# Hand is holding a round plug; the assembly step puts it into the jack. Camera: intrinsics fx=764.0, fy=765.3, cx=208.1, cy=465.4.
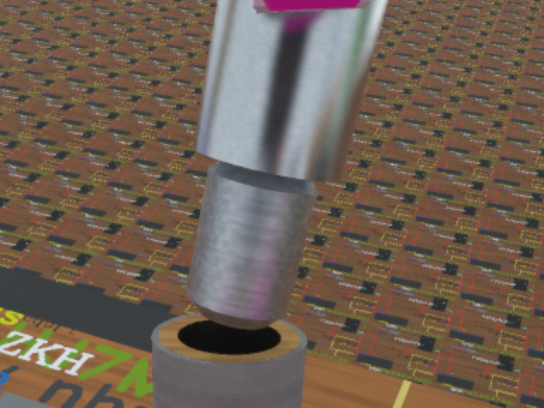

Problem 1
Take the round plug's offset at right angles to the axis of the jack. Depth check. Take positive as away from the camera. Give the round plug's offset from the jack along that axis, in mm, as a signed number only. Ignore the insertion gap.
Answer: -4
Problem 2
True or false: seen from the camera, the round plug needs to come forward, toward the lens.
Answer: False
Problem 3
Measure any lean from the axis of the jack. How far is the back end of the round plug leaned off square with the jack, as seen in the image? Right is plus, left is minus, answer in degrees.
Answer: 9.8°
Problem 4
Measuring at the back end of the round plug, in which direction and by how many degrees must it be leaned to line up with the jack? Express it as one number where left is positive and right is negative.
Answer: +9.8°
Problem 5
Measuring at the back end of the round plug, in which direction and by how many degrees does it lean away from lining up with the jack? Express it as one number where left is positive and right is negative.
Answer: -9.8°
